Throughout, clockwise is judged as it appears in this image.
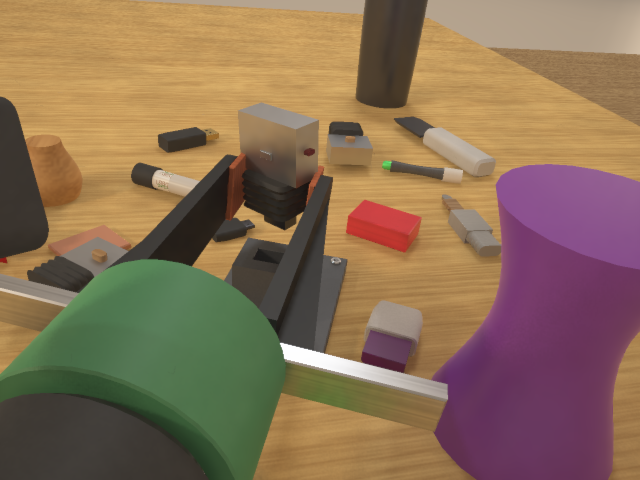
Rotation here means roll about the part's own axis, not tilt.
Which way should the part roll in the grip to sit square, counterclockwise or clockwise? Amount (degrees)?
Counterclockwise, 28°
